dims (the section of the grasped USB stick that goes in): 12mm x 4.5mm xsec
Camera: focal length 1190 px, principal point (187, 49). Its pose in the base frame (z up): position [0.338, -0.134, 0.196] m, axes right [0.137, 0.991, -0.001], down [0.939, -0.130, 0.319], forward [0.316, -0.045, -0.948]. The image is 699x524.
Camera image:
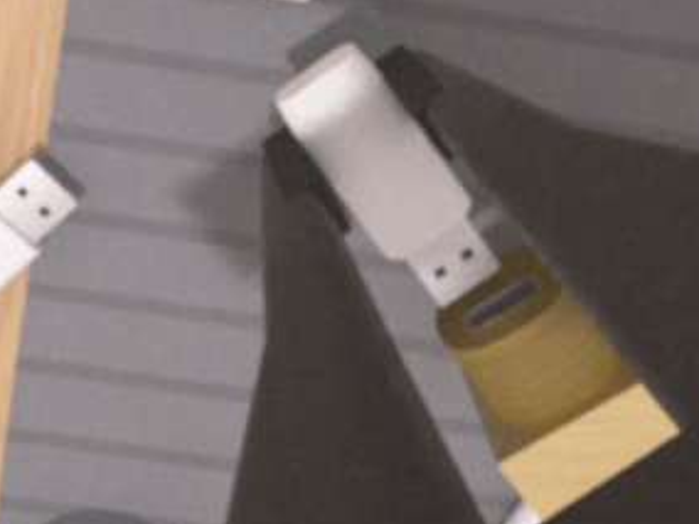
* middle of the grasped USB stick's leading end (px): (468, 282)
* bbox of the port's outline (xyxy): [464, 276, 537, 331]
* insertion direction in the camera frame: [0.59, 0.77, 0.26]
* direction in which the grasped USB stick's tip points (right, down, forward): [0.59, 0.77, 0.26]
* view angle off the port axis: 56.9 degrees
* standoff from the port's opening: 4 mm
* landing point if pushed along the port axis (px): (480, 299)
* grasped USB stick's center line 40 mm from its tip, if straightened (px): (334, 100)
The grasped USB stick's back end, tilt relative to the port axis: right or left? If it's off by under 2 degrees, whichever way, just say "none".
none
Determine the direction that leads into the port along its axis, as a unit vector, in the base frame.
[0.88, 0.47, 0.00]
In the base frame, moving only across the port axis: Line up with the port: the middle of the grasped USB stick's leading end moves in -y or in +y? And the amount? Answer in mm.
+y, 2 mm
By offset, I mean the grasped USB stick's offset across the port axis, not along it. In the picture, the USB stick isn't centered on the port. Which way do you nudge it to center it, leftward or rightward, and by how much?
Rightward, 2 mm
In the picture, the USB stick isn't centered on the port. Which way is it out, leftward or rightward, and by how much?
Leftward, 2 mm
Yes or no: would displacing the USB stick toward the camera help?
Yes
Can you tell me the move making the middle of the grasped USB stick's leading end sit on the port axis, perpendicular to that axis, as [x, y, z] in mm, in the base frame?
[-1.2, 2.3, 3.9]
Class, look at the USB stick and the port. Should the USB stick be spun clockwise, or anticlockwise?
clockwise
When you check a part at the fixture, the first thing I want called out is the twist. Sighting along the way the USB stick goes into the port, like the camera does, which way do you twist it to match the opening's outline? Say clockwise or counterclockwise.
clockwise
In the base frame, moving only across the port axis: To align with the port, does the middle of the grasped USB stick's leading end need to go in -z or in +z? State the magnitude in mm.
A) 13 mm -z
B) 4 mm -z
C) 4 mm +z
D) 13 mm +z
C
